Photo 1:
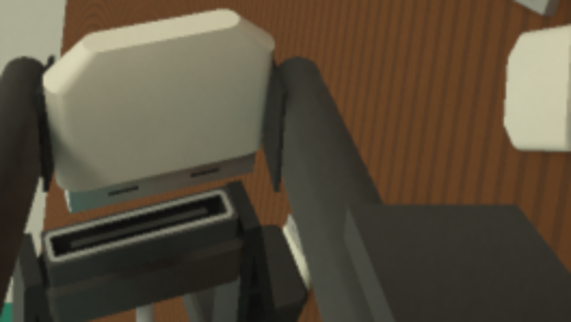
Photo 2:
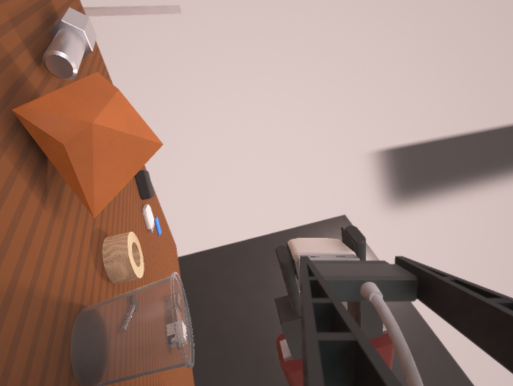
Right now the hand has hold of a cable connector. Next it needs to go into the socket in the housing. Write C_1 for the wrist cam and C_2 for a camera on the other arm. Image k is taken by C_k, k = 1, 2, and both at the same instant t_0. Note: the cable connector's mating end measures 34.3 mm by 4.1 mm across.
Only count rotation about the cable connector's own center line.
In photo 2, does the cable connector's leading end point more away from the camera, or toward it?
toward
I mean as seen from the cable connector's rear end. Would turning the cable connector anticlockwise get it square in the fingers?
no
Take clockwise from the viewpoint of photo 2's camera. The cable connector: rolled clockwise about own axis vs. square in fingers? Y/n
yes
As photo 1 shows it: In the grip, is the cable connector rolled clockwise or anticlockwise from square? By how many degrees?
anticlockwise, 17°
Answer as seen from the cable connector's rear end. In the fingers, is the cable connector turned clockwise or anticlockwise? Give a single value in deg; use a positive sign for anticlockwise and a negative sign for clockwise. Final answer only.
17
